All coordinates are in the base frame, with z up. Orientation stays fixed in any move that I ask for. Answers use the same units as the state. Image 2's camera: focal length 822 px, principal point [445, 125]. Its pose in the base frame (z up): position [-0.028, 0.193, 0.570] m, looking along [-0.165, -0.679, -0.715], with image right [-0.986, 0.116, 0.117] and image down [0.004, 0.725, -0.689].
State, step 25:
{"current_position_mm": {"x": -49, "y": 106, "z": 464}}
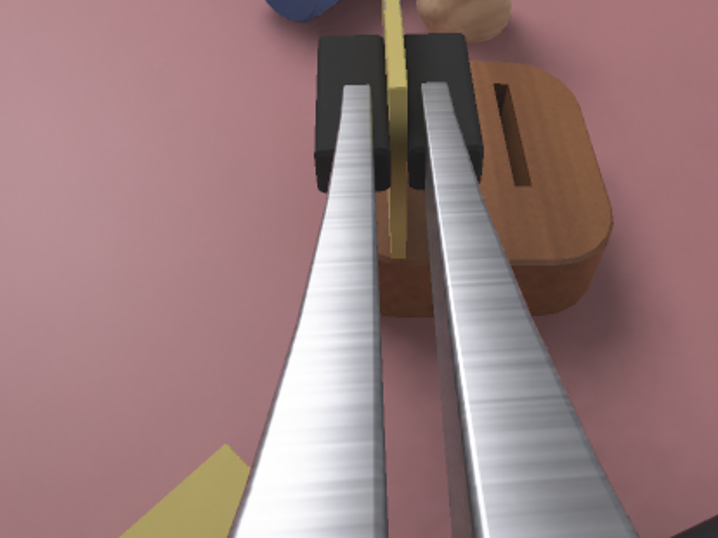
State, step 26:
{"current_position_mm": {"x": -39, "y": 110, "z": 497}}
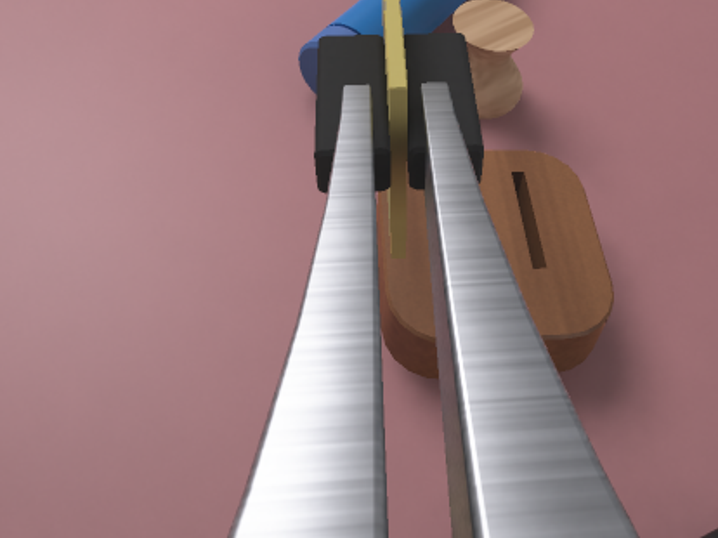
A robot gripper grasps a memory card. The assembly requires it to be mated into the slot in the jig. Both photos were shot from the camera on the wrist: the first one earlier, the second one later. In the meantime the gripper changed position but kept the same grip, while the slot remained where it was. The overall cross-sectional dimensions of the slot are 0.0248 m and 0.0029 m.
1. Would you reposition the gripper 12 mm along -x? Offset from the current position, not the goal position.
{"x": -12, "y": 0, "z": 0}
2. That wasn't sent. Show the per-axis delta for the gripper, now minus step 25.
{"x": 10, "y": 4, "z": 33}
